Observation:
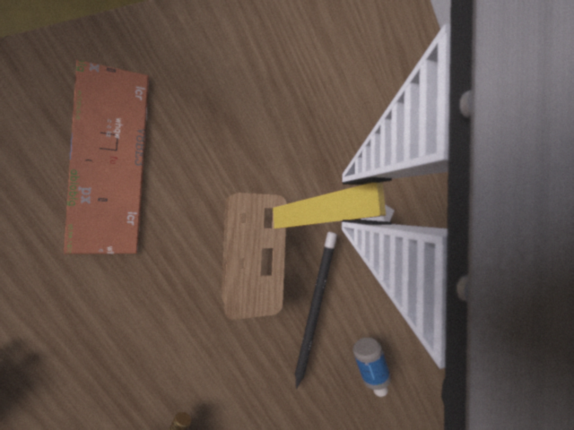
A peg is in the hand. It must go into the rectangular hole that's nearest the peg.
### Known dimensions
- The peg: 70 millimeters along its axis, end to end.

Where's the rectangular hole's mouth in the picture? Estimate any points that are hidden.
(269, 218)

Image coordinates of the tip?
(276, 218)

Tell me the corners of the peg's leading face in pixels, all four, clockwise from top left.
(272, 207), (278, 208), (280, 228), (273, 228)

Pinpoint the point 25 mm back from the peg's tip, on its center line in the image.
(302, 213)

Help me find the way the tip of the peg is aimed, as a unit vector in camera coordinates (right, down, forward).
[-0.58, 0.13, 0.81]

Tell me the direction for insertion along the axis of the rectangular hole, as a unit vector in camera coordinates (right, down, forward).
[-0.33, -0.02, 0.94]

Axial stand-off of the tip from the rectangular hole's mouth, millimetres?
Hard to tell from this far: about 17 to 35 mm. A closer look would help.

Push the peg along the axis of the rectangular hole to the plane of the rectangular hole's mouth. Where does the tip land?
(265, 216)

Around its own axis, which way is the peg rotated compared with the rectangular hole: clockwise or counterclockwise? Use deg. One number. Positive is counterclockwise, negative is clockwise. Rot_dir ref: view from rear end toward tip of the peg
2

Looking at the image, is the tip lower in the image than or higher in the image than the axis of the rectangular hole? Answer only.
Higher

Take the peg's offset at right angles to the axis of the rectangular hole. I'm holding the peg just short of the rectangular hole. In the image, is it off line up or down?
up

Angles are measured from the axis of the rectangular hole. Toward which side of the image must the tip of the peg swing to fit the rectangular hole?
Right

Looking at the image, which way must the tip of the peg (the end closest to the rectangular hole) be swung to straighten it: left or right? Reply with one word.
right

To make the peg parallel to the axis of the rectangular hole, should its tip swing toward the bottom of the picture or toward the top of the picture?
Up

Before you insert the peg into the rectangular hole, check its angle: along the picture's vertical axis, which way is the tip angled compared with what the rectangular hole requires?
Down

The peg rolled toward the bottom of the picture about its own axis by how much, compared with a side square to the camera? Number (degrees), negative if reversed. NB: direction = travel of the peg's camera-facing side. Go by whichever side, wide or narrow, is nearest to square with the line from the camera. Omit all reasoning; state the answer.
-8
